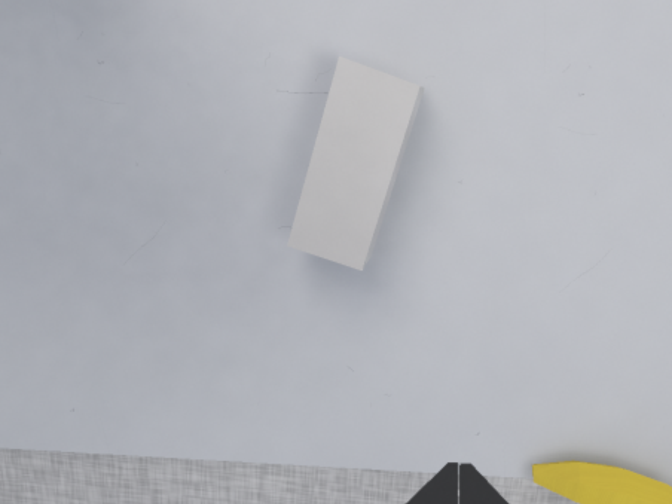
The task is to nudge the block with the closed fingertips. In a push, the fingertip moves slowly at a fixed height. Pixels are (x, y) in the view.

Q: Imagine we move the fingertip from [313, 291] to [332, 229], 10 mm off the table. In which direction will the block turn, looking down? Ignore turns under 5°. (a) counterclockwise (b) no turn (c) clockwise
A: b
